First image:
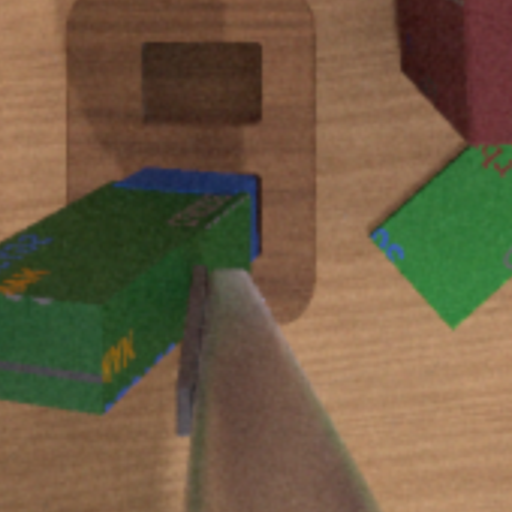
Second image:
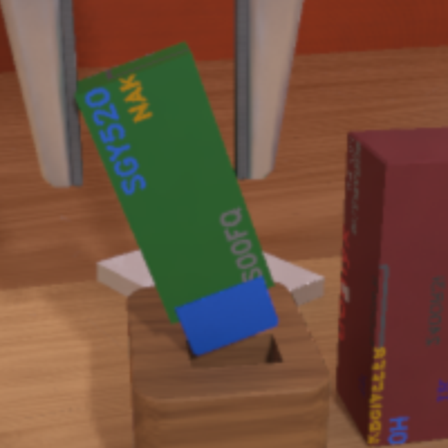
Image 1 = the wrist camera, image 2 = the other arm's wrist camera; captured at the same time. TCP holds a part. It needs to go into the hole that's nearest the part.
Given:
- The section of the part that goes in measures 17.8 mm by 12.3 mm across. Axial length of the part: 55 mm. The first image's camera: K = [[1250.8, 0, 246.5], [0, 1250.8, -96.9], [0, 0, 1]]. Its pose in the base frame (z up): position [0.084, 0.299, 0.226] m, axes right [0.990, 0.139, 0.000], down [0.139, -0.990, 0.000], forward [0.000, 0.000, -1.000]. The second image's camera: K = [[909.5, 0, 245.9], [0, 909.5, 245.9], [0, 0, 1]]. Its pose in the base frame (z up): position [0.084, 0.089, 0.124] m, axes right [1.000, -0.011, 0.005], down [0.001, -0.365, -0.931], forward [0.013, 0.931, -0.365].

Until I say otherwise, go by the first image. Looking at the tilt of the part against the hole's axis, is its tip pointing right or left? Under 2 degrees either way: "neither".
Right
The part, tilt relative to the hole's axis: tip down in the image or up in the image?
Up
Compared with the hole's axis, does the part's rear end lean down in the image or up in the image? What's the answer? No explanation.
Down
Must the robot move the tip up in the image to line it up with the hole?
No
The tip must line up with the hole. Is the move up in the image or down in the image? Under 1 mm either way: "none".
Down
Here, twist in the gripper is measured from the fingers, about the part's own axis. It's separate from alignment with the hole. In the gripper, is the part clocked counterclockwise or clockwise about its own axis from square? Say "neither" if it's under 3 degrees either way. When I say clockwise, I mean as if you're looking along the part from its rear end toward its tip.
neither
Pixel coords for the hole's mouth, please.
(201, 215)
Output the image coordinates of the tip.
(201, 211)
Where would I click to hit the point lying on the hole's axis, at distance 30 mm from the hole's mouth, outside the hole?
(192, 274)
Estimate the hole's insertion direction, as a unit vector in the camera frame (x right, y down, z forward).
[0.00, 0.00, 1.00]
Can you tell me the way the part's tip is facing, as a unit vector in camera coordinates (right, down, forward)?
[0.33, -0.03, 0.94]
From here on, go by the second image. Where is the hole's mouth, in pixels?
(233, 350)
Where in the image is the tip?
(233, 326)
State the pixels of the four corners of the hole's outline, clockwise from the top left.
(185, 339), (272, 333), (284, 362), (191, 369)
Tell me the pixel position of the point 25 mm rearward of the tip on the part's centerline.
(190, 218)
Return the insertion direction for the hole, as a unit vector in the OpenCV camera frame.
[-0.01, 0.93, 0.36]
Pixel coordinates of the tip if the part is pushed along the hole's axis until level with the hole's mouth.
(233, 346)
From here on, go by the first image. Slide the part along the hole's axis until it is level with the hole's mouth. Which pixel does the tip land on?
(202, 203)
